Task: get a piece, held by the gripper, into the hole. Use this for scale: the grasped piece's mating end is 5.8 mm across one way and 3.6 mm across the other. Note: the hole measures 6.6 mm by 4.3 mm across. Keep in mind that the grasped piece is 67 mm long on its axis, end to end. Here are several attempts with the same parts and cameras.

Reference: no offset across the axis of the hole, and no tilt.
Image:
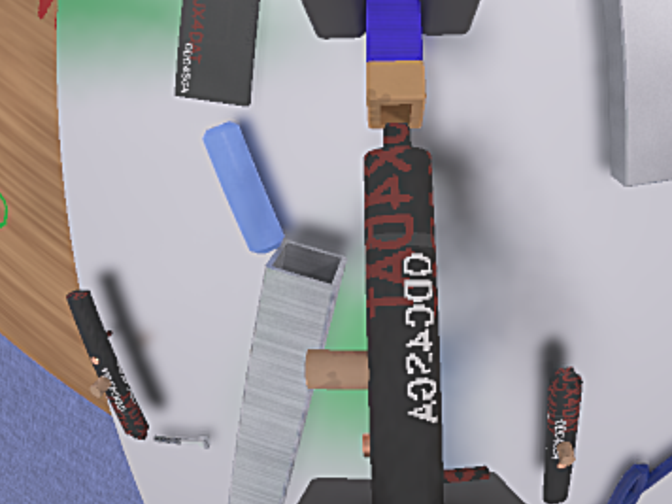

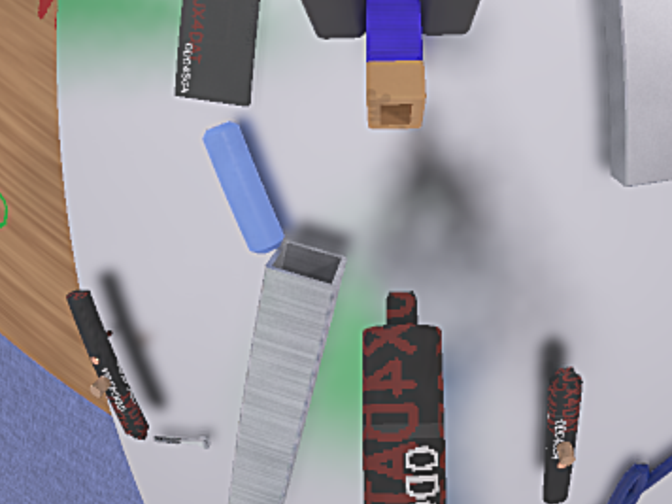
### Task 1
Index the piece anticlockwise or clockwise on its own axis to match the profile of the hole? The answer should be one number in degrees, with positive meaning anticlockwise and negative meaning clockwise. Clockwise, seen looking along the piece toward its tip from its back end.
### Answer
-3
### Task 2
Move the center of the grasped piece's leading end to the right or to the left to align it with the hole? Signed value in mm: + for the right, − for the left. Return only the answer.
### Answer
0.0

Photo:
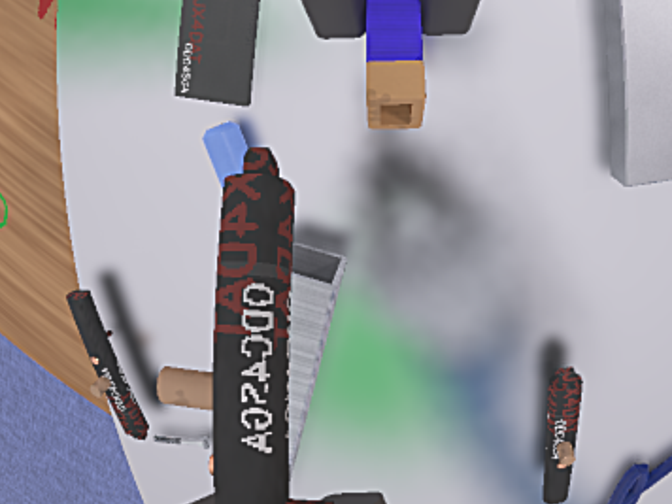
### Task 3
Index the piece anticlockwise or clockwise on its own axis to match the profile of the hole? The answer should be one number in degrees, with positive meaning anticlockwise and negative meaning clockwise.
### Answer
-1
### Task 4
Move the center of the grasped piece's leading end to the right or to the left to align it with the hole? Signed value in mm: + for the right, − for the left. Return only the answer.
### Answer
18.2

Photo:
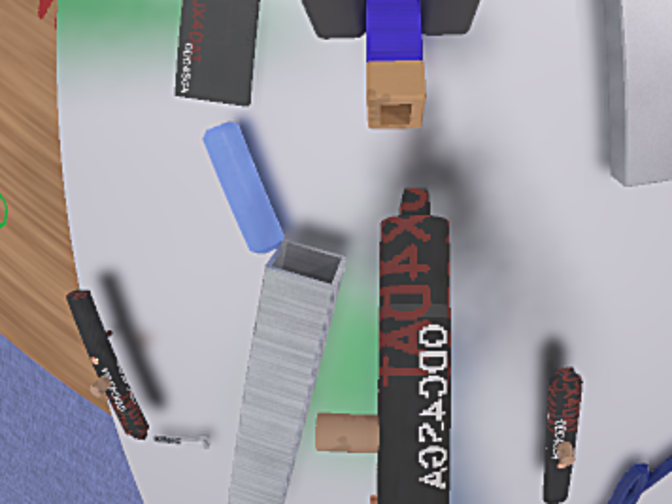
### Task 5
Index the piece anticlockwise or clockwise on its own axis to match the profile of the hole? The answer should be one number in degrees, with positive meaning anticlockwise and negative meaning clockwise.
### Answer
2
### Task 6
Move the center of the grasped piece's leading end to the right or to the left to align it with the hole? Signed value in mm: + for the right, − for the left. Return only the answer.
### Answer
-2.1

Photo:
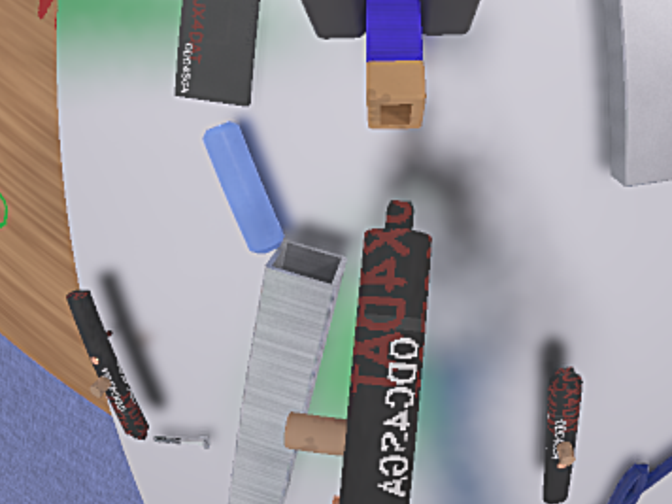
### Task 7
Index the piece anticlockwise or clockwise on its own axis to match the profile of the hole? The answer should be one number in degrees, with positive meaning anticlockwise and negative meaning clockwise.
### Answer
0
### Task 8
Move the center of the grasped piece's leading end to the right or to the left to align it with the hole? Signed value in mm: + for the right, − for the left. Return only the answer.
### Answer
-0.3
